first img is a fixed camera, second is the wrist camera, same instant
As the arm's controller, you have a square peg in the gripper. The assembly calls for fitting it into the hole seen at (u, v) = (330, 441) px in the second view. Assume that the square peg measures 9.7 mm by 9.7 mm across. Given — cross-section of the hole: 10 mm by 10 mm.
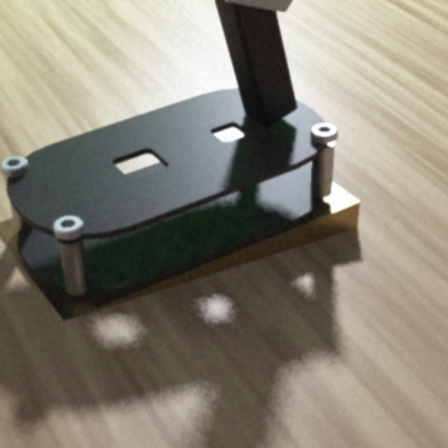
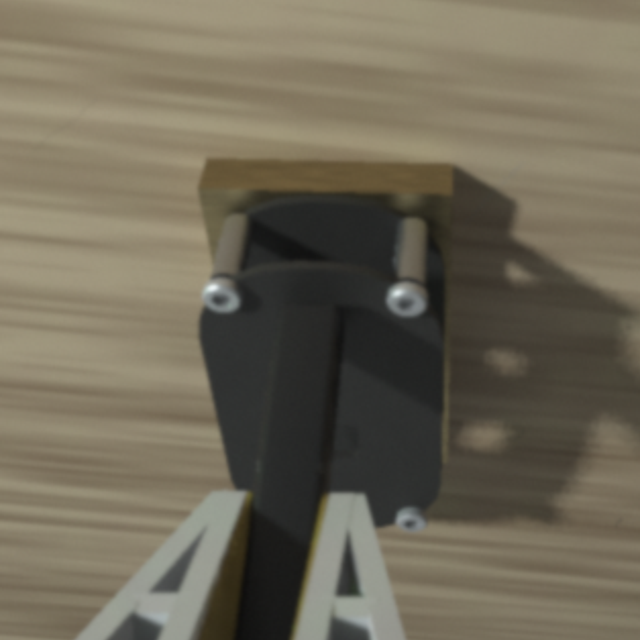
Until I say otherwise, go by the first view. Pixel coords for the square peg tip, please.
[271, 110]

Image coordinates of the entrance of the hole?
[140, 163]

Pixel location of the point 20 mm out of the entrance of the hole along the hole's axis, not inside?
[133, 80]

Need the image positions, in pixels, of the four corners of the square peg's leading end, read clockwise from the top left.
[242, 113], [275, 92], [300, 108], [266, 129]

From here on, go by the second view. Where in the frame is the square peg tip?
[312, 317]

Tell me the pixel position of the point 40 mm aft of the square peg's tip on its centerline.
[281, 585]

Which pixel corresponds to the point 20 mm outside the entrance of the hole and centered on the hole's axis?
[317, 544]

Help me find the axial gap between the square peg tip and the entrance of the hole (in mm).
1 mm

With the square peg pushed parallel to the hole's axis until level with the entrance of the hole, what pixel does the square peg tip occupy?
[313, 310]

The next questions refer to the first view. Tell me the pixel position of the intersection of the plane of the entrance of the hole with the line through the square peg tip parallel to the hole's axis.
[271, 115]

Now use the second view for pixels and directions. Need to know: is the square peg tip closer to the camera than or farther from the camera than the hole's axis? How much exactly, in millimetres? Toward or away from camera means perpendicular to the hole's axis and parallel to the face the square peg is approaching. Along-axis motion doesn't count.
Closer, 35 mm

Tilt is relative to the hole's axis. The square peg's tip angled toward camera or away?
toward

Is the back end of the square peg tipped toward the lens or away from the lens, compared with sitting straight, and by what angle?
Away from the lens, 14°

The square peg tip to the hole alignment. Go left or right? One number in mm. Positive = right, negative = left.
+6

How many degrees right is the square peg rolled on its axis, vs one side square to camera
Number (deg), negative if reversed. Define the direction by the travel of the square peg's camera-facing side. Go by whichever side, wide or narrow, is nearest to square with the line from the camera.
-9

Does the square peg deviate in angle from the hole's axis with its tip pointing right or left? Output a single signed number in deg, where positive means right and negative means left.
-2

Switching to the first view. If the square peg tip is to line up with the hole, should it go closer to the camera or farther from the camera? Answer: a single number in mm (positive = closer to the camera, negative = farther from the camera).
+18

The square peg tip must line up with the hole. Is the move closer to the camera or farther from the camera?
Closer

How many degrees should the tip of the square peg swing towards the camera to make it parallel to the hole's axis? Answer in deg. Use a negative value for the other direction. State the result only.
+7

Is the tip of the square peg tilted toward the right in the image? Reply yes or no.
yes

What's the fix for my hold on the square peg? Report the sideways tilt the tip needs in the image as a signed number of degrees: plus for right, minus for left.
-12°
